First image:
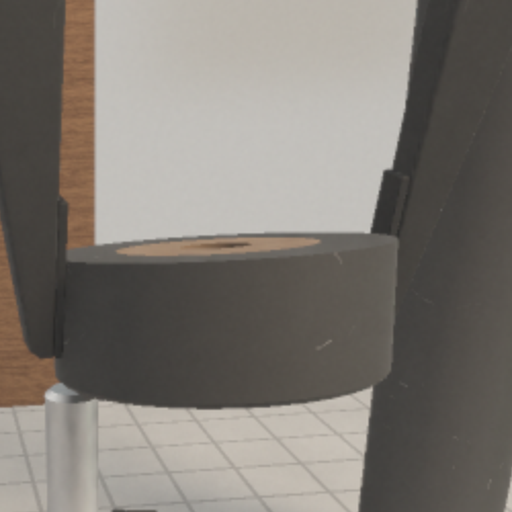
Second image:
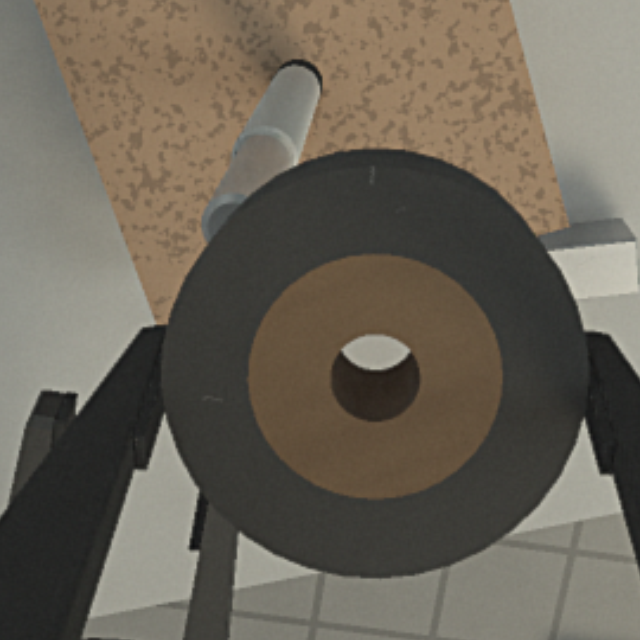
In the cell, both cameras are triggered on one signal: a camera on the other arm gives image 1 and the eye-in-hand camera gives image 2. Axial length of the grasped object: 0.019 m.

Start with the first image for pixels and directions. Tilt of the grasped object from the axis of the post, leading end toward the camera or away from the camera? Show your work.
Leading end at (215, 370)
10 mm back along its center line: (215, 306)
If it were straight, that would be at (218, 307)
The difference has a component of 1.7 px away from the camera
At about 1.66 px/mm, that's 1.7 / 1.66 = 1.0 mm
Its tail end leans asin(1.0 / 10) = 6° that way, so its leading end points toward the camera
So: toward
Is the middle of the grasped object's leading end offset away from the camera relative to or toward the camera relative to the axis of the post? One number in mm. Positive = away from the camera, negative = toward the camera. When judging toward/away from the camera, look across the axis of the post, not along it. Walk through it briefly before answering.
The first image: leading end at (215, 370), post at (71, 388)
The second image: leading end at (376, 331), post at (233, 227)
Let g be the gap along the axis, d the offset away from the first image's camera, and s the offset to the right in the first image
s ≈ 22.6 mm
In the first image it looks 2.3 mm out along the axis: 0.95 g + 0.32 d - 0.03 s = 2.3
In the second image it looks 5.1 mm out along the axis: 0.32 g - 0.94 d - 0.05 s = 5.1
Solving: g = 4.8 mm, d = -5.0 mm
So: -5.0
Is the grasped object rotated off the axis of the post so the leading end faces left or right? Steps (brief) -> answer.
Leading end at (215, 370)
10 mm back along its center line: (215, 306)
If it were straight, that would be at (218, 307)
The difference has a component of 2.7 px left
At about 6.82 px/mm, that's 2.7 / 6.82 = 0.4 mm
Its tail end leans asin(0.4 / 10) = 2° that way, so its leading end points right
So: right
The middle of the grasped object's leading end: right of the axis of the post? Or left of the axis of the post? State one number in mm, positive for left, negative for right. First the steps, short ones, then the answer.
Leading end at (215, 370), post at (71, 388)
Gap along the axis ≈ 4.8 mm
Pushed straight on, it lands at (213, 399)
Its miss has a component of 142.5 px right
Scale that way ≈ 6.3 px/mm
Offset = 142.5 / 6.3 = 22.6 mm
So: -22.6
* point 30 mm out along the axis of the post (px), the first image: (69, 202)
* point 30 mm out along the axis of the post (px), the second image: (195, 310)
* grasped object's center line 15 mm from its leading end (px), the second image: (375, 367)
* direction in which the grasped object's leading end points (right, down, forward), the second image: [-0.01, -0.15, 0.99]
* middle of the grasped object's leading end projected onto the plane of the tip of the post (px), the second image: (376, 318)
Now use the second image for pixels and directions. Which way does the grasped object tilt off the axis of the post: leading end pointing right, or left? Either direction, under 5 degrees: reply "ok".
ok
